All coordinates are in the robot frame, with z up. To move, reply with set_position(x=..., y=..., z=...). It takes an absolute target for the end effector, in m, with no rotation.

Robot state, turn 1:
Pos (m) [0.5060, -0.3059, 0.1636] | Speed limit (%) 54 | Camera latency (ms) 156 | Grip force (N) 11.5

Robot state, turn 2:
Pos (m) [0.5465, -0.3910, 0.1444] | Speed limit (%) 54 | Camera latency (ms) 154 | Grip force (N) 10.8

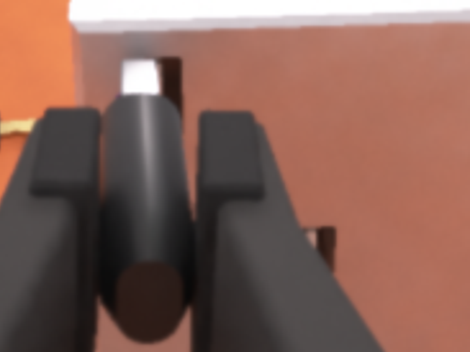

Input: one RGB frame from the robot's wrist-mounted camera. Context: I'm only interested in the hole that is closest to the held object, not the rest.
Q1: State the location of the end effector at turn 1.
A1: [0.5060, -0.3059, 0.1636]

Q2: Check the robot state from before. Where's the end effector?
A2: [0.5465, -0.3910, 0.1444]

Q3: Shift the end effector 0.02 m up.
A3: set_position(x=0.5465, y=-0.3910, z=0.1644)
